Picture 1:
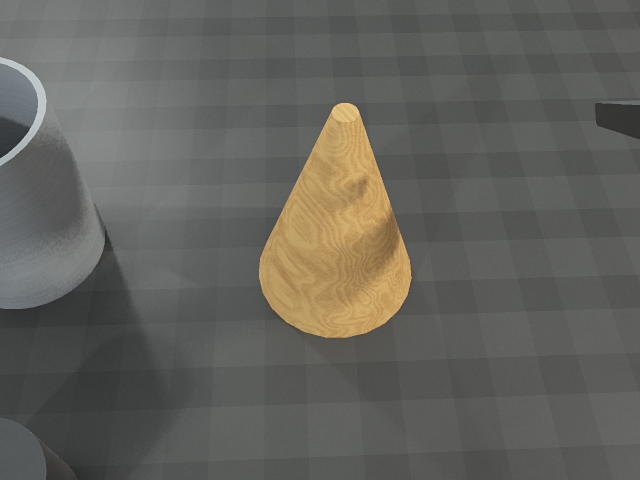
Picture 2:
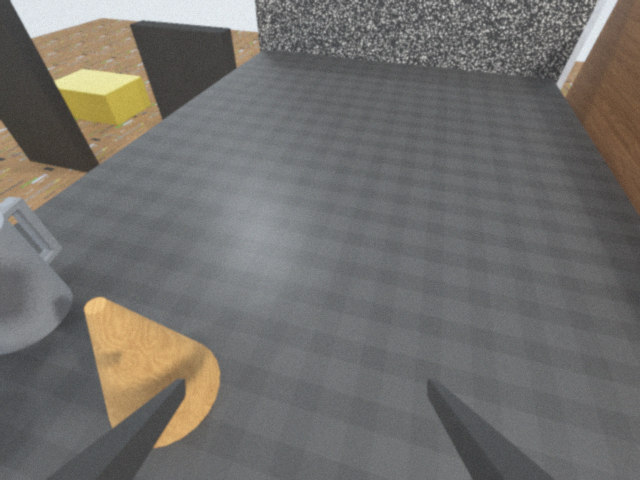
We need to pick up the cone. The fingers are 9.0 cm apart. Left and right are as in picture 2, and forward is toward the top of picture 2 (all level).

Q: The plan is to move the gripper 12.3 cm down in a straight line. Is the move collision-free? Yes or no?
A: Yes
